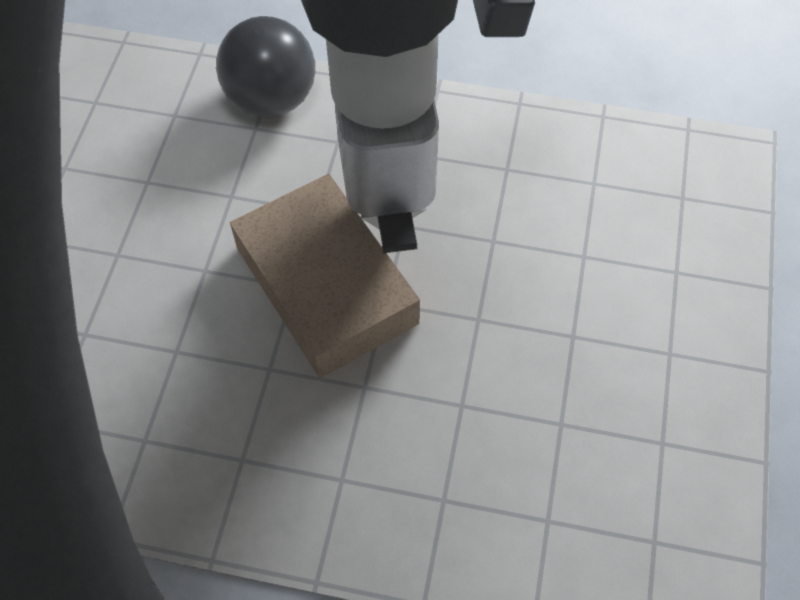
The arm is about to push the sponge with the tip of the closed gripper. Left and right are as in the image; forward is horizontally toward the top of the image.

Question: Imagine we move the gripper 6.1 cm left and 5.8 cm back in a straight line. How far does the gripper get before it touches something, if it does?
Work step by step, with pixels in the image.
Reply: Path of the gripper's tip: (387, 222) to (281, 306)
Height above the table: 1.4 cm to 1.4 cm
After 0.4 cm, a finger hits the sponge at (369, 230).
Answer: About 0.4 cm
